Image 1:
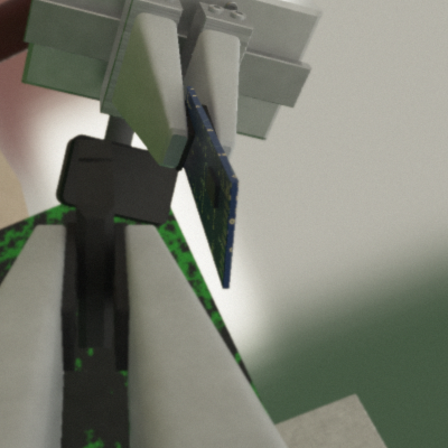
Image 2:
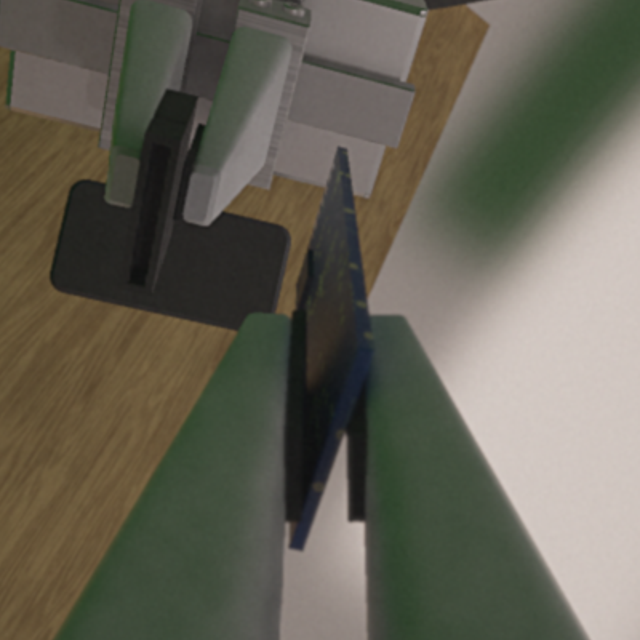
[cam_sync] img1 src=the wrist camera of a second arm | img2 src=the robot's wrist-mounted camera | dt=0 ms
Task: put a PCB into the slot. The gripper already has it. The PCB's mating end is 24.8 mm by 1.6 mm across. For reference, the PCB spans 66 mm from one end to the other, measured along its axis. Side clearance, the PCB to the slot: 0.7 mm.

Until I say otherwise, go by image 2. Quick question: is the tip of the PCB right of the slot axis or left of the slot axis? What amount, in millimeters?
27.4 mm right
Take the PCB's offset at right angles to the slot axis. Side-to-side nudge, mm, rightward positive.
-27.4 mm
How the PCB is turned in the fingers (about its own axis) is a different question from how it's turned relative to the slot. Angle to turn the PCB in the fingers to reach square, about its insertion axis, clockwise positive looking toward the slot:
-16°
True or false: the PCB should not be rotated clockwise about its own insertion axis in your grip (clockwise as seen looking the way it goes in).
True
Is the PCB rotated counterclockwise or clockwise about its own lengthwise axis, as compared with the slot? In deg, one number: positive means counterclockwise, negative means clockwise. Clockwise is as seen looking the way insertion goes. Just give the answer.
-1
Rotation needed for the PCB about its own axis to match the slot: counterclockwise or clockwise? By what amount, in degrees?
1° counterclockwise
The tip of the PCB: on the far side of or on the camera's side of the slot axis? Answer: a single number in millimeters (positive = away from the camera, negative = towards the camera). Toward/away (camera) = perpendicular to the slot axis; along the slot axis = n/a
-7.4
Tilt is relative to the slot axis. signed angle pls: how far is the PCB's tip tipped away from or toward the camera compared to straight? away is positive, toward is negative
+5°
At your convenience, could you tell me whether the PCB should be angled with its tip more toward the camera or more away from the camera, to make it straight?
Toward
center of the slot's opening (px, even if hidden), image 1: (95, 208)
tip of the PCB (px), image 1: (230, 238)
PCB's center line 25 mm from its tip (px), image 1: (210, 185)
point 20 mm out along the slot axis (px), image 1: (95, 161)
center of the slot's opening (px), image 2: (148, 218)
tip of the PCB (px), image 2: (320, 218)
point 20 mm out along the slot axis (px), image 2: (125, 276)
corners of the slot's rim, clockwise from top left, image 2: (152, 142), (170, 147), (144, 286), (127, 283)
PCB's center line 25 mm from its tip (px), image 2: (323, 282)
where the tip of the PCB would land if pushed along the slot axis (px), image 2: (320, 213)
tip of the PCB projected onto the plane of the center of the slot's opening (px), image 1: (232, 243)
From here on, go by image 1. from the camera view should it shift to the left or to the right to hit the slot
to the left
